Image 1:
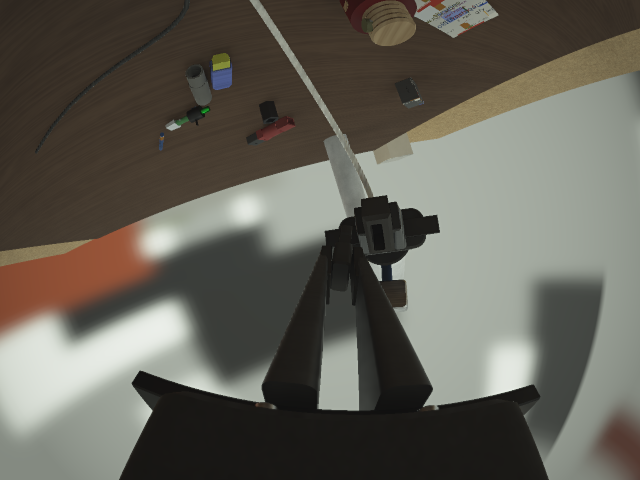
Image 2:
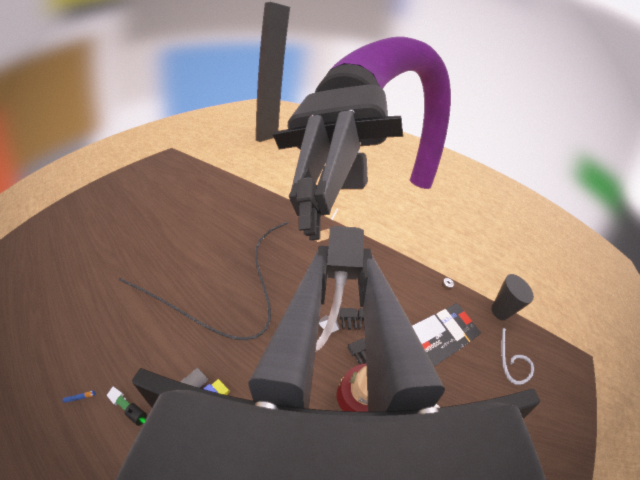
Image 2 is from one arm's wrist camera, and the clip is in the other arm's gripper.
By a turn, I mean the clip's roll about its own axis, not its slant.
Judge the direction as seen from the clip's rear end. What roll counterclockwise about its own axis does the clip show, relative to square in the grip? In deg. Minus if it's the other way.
+0.1

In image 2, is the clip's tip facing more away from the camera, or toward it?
toward

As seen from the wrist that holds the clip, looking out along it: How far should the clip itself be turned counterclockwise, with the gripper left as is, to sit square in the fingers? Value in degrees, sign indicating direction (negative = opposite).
-0.1
